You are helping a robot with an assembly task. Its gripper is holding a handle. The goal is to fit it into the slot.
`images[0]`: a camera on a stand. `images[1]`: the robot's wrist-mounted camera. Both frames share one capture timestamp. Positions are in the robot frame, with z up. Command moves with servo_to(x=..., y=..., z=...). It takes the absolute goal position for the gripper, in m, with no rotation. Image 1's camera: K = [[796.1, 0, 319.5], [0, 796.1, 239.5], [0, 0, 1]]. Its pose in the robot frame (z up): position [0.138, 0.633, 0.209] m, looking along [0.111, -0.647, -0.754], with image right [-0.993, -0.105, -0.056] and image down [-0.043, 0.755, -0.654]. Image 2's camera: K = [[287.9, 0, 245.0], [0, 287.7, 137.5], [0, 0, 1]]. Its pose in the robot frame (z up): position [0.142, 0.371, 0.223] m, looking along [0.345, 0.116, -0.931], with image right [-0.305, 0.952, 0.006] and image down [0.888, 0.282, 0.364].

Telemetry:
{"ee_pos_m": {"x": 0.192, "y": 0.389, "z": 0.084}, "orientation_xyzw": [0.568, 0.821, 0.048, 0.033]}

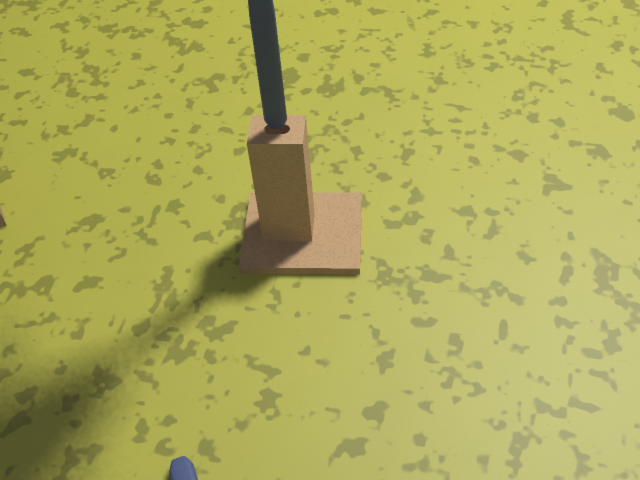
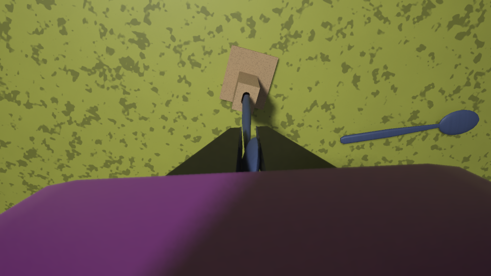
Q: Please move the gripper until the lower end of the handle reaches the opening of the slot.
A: servo_to(x=0.192, y=0.389, z=0.082)
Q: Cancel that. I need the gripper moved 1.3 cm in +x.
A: servo_to(x=0.205, y=0.389, z=0.084)
